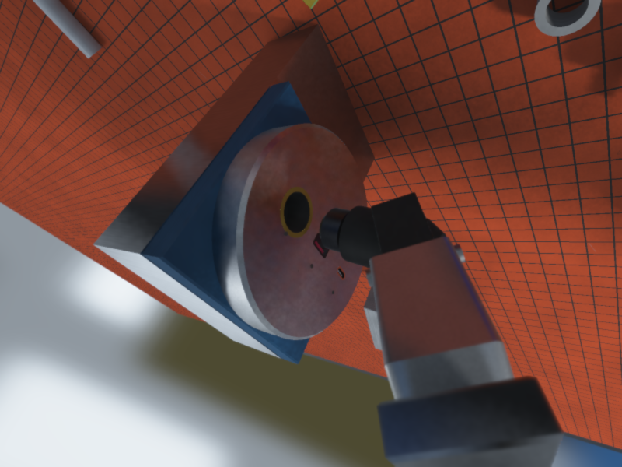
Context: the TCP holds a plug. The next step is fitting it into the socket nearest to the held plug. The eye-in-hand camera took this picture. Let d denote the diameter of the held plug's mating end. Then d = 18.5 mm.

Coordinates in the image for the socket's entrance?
(297, 212)
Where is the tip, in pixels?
(327, 227)
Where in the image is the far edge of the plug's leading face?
(335, 227)
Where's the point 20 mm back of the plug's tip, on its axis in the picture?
(367, 236)
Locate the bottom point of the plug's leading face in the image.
(325, 241)
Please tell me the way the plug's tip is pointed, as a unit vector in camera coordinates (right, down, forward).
[-0.78, -0.21, 0.58]
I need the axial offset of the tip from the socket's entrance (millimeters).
14.0 mm
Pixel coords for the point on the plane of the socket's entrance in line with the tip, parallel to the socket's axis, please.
(303, 225)
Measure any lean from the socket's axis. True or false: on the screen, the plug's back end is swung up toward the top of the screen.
False
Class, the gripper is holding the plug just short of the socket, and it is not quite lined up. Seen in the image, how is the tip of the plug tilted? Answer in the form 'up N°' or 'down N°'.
up 8.3°
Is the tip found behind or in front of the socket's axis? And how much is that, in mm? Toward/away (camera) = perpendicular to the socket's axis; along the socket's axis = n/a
Behind, 4.9 mm
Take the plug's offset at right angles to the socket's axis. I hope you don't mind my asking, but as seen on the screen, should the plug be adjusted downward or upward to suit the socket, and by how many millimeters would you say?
Upward, 6.0 mm
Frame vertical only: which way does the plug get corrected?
Toward the top
